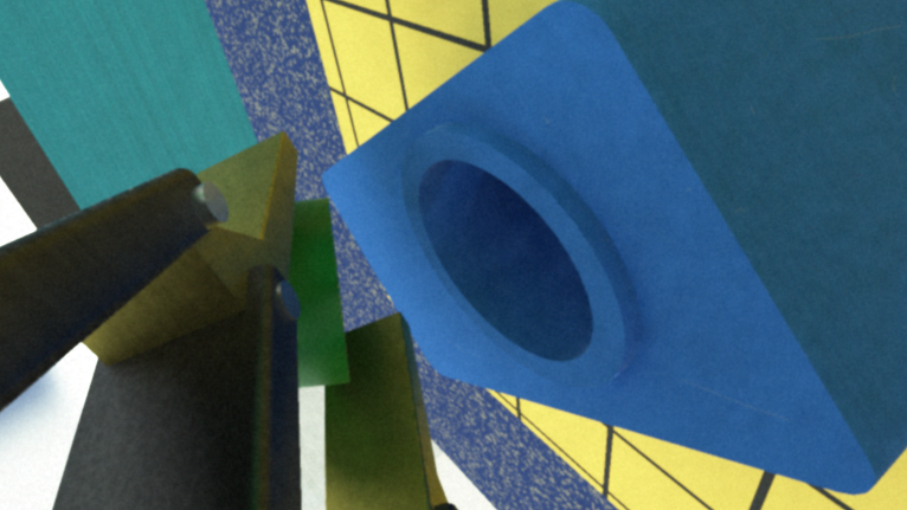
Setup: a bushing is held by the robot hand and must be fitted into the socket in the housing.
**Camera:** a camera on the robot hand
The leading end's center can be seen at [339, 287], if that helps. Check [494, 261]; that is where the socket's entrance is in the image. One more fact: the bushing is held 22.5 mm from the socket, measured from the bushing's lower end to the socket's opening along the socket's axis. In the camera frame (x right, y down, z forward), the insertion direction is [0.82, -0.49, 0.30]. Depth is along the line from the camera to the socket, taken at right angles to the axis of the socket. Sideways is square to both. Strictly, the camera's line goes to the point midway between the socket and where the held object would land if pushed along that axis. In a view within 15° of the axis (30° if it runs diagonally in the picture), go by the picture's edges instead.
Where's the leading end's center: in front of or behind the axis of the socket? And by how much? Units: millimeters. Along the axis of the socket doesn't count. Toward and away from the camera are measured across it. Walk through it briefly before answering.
Leading end at [339, 287], socket at [494, 261]
Gap along the axis ≈ 22.5 mm
Pushed straight in, it lands at [425, 231]
Its miss has a component of 38.0 px away from the viewer
Scale that way ≈ 2.2 px/mm
Offset = 38.0 / 2.2 = 17.3 mm
Answer: behind, 17.3 mm

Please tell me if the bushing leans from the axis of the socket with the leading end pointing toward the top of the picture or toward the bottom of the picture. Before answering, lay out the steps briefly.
Leading end at [339, 287]
10 mm back along its center line: [289, 293]
If it were straight, that would be at [297, 314]
The difference has a component of 23.1 px toward the top of the picture
At about 5.06 px/mm, that's 23.1 / 5.06 = 4.6 mm
Its rear end leans asin(4.6 / 10) = 27° that way, so its leading end points toward the bottom of the picture
Answer: down

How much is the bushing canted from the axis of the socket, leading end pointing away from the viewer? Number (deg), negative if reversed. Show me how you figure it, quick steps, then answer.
If it were straight, the bushing would be seen about 76° from end-on
It's seen about 90° from end-on
Its rear end leans 90 - 76 = 14° away from the viewer, so its leading end points toward the viewer
Answer: -14
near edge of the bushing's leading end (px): [336, 270]
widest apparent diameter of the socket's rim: 242 px
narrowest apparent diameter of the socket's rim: 110 px
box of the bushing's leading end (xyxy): [328, 197, 350, 382]
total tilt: 30°
